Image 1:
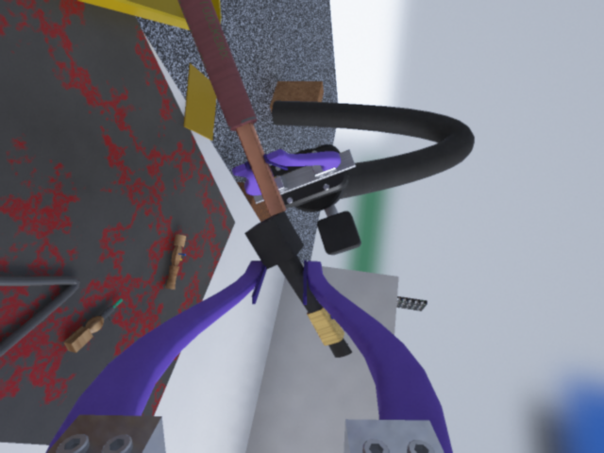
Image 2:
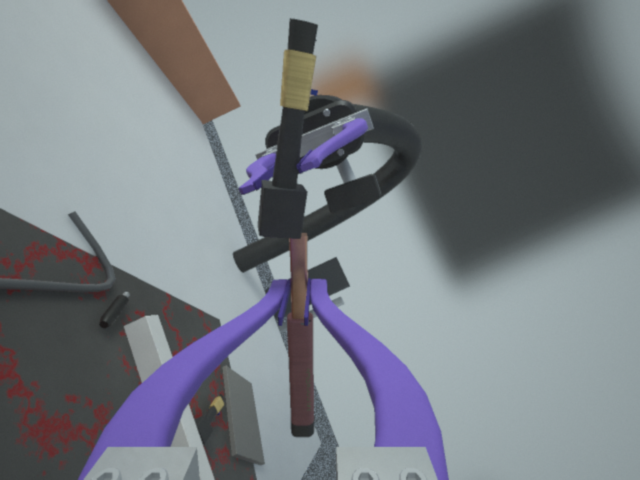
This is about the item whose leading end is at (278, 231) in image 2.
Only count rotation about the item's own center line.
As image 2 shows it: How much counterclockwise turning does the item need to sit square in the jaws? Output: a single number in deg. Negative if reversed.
-19
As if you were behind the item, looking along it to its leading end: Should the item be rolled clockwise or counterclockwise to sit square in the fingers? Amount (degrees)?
19 degrees clockwise
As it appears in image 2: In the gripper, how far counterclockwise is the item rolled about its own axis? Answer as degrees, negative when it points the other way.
19
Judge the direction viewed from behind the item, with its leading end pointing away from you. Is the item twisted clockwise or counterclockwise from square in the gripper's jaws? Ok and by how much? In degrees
19 degrees counterclockwise
